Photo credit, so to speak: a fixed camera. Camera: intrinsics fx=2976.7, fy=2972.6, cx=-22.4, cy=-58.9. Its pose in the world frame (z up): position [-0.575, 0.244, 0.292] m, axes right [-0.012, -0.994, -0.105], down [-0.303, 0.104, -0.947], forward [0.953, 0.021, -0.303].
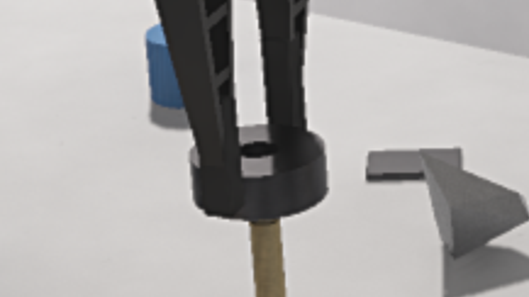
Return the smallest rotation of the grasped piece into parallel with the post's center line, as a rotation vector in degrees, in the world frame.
[0, 0, 0]
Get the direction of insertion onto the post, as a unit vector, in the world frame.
[0.00, 0.00, -1.00]
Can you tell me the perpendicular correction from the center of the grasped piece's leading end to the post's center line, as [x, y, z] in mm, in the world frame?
[-0.2, -0.4, 0.0]
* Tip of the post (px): (264, 217)
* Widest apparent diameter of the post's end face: 28 px
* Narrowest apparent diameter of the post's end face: 11 px
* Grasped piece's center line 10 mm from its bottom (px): (257, 152)
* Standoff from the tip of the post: 5.6 mm
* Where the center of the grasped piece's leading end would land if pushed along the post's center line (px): (262, 217)
